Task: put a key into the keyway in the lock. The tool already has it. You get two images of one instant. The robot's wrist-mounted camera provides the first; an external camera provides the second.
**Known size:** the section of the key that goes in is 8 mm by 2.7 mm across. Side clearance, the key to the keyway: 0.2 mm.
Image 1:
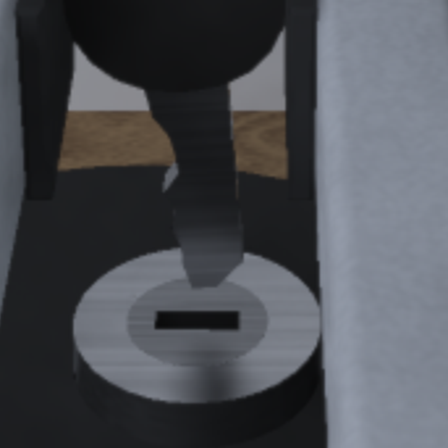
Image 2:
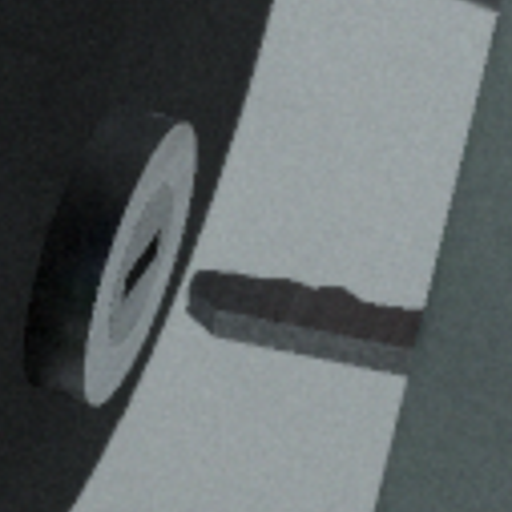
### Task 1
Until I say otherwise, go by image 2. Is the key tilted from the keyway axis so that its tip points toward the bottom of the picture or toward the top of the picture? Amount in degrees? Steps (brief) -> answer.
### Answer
Tip at [191, 290]
10 mm back along its center line: [311, 314]
If it were straight, that would be at [307, 326]
The difference has a component of 12.2 px toward the top of the picture
At about 12.48 px/mm, that's 12.2 / 12.48 = 1.0 mm
Its tail end leans asin(1.0 / 10) = 6° that way, so its tip points toward the bottom of the picture
Answer: down, 6 deg

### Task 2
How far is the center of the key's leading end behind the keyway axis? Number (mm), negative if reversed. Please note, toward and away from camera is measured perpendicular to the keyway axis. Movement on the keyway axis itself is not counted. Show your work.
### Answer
Image 2: tip at [191, 290], keyway at [141, 265]
Image 1: tip at [204, 278], keyway at [197, 320]
Let g be the gap along the axis, d the offset away from image 2's camera, and s the offset downward in image 2
s ≈ 0.8 mm
In image 2 it looks 4.5 mm out along the axis: 0.98 g + 0.21 d = 4.5
In image 1 it looks 0.8 mm across the axis (right is positive): -0.8 d + 0.6 s = 0.8
Solving: g = 4.7 mm, d = -0.4 mm
Answer: -0.4

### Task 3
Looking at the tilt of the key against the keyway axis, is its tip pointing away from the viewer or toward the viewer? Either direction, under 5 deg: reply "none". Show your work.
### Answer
Tip at [191, 290]
10 mm back along its center line: [311, 314]
If it were straight, that would be at [307, 326]
The difference has a component of 0.2 px away from the viewer
At about 2.01 px/mm, that's 0.2 / 2.01 = 0.1 mm
Its tail end leans asin(0.1 / 10) = 1° that way, so its tip points toward the viewer
Answer: none
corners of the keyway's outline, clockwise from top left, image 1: [156, 311], [239, 311], [239, 330], [154, 330]
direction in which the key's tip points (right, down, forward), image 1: [0.07, 0.87, 0.49]
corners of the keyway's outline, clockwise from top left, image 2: [161, 225], [155, 255], [120, 305], [125, 274]
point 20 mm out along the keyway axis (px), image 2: [374, 337]
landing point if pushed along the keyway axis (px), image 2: [137, 273]
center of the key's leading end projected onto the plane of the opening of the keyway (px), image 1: [205, 318]

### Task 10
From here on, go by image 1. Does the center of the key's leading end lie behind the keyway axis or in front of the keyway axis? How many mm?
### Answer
behind, 0.4 mm

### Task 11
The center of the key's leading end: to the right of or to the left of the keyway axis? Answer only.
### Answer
right

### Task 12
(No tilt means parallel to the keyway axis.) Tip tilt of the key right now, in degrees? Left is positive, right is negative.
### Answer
-4°

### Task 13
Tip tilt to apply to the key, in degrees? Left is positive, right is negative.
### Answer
+4°
